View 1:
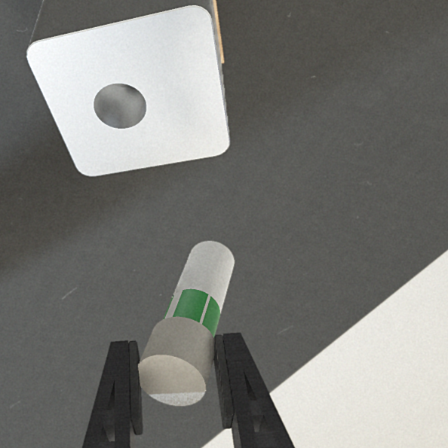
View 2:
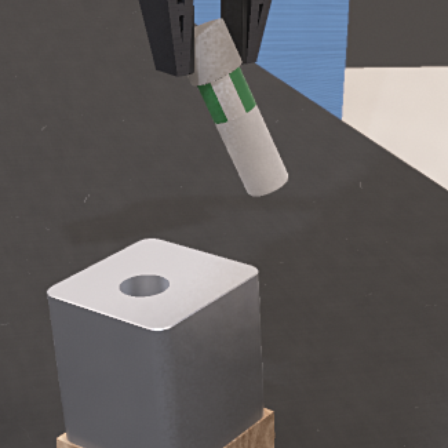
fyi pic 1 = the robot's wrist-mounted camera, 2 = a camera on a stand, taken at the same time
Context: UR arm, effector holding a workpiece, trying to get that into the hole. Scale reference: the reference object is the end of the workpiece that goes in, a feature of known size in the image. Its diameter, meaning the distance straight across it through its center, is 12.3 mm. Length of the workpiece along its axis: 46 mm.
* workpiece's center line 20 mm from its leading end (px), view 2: (239, 121)
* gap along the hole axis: 30.9 mm
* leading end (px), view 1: (212, 258)
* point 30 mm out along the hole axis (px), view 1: (112, 182)
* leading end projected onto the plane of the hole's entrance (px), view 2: (272, 287)

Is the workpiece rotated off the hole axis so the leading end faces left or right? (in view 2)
right

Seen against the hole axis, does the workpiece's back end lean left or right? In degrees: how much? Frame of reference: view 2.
left, 21.6°
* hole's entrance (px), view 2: (144, 285)
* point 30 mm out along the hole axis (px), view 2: (135, 188)
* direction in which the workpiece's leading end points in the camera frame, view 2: [0.38, 0.82, 0.42]
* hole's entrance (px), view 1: (120, 106)
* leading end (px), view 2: (269, 186)
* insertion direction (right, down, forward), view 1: [0.03, -0.79, 0.61]

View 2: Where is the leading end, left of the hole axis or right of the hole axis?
right

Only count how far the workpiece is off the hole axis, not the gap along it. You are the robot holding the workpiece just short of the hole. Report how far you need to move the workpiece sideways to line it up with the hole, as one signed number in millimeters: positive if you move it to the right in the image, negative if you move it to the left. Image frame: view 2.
-36.8 mm
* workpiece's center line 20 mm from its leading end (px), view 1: (197, 302)

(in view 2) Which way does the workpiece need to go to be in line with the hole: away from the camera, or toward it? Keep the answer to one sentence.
It needs to go away from the camera.

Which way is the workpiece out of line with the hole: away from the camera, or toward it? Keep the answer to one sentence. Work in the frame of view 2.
It is out of line toward the camera.

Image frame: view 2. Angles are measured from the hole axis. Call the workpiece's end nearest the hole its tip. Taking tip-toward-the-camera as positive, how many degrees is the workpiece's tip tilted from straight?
4.1 degrees

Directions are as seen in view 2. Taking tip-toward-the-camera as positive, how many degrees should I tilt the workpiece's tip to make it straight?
-4.1 degrees
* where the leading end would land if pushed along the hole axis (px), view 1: (207, 180)
